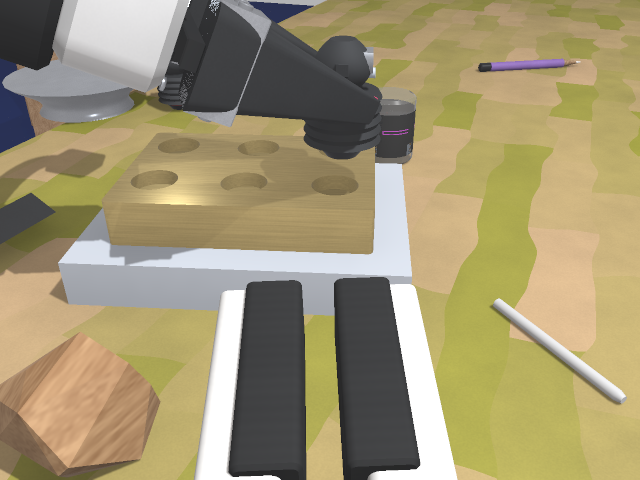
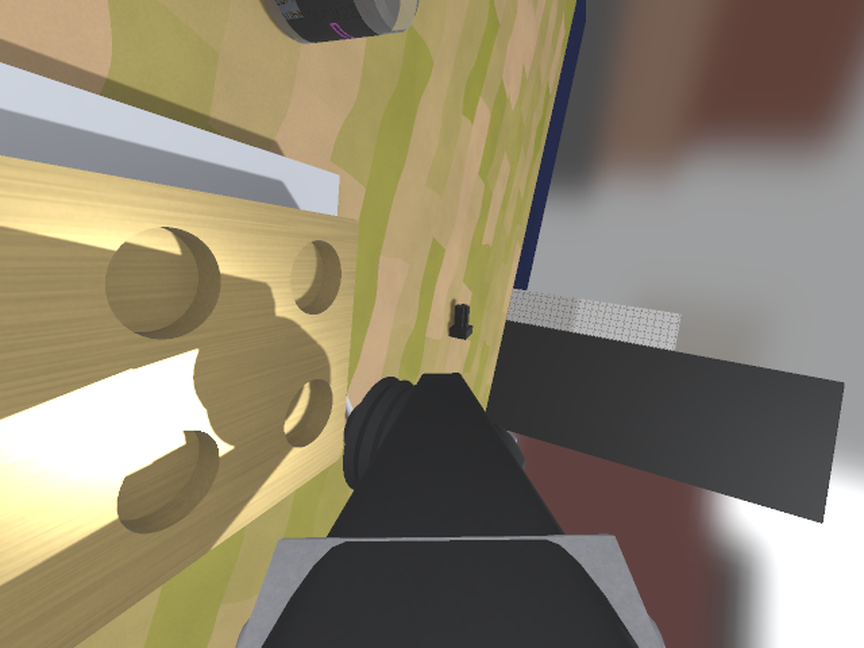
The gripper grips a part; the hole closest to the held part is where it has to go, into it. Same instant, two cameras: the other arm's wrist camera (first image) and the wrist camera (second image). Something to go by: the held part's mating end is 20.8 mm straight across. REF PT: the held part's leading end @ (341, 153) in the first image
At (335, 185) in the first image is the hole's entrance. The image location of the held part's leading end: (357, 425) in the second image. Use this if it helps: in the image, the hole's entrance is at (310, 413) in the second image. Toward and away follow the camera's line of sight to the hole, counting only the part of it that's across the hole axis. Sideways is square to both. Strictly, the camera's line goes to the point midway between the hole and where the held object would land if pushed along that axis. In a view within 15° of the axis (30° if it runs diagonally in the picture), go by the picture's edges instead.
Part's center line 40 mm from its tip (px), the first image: (343, 60)
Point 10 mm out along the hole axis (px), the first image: (335, 164)
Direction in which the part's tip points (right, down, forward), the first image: [0.00, 0.86, 0.51]
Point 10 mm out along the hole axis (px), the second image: (337, 422)
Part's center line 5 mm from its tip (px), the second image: (372, 430)
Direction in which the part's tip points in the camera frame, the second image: [-0.90, -0.18, 0.39]
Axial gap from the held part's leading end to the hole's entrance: 15 mm
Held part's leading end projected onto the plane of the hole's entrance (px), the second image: (316, 411)
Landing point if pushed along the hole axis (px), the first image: (341, 185)

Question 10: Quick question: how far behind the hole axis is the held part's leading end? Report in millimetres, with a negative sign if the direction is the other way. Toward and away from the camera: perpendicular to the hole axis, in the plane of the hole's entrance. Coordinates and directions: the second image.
3

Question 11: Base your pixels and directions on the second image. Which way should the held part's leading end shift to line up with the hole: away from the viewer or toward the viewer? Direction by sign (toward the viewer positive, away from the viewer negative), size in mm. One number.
3

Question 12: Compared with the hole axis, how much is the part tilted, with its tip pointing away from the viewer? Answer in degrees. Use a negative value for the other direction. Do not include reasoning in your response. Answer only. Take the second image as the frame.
0
